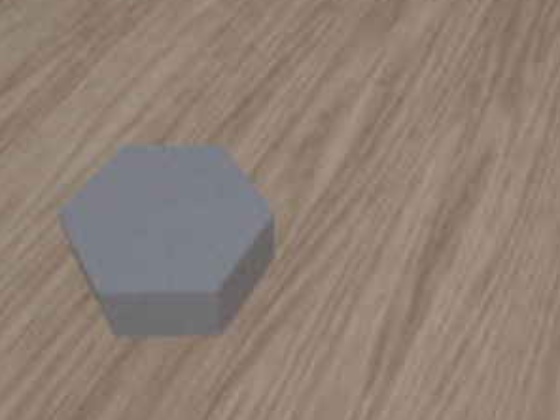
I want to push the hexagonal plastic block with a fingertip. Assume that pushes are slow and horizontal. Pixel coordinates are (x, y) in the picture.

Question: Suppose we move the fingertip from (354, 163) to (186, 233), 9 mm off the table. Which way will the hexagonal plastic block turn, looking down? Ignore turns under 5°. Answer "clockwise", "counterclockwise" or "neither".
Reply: neither
